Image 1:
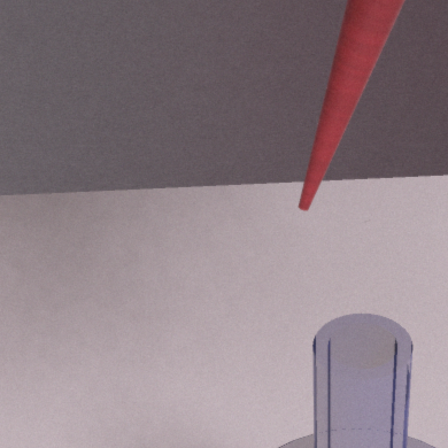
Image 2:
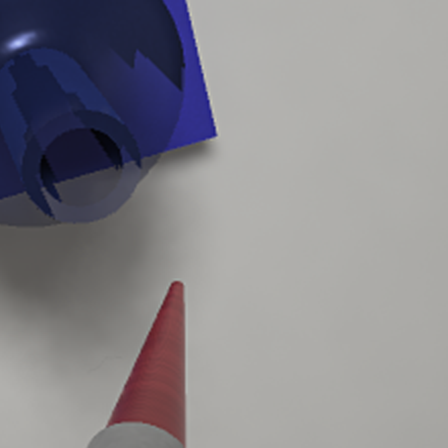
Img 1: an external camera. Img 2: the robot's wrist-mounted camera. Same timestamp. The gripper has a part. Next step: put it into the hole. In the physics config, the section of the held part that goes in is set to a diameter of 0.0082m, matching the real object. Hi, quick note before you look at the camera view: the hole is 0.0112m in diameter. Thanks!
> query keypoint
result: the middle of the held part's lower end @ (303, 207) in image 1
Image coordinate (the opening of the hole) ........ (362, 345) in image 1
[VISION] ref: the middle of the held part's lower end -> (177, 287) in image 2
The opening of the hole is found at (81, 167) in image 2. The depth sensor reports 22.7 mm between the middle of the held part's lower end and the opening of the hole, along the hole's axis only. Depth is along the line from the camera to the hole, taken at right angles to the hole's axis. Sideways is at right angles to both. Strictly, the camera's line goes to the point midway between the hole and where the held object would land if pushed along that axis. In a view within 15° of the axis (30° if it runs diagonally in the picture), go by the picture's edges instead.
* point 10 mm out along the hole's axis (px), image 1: (363, 297)
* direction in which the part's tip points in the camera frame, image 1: [-0.31, 0.76, 0.57]
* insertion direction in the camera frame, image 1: [-0.01, 0.72, 0.70]
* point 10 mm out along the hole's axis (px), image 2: (95, 191)
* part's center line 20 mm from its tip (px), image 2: (160, 368)
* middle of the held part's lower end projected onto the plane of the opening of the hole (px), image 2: (135, 220)
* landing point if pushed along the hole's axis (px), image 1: (305, 322)

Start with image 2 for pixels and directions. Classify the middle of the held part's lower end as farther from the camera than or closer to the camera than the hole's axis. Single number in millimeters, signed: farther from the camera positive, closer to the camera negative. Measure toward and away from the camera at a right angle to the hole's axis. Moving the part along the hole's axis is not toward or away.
+10.6

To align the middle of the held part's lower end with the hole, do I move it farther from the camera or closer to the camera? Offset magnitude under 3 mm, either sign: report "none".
closer

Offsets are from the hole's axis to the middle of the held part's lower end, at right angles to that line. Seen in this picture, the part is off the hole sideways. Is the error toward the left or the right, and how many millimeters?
Toward the right, 2.6 mm

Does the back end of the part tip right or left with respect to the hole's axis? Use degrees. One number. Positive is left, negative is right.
+17.5

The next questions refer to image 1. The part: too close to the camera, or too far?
Too far

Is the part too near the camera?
No
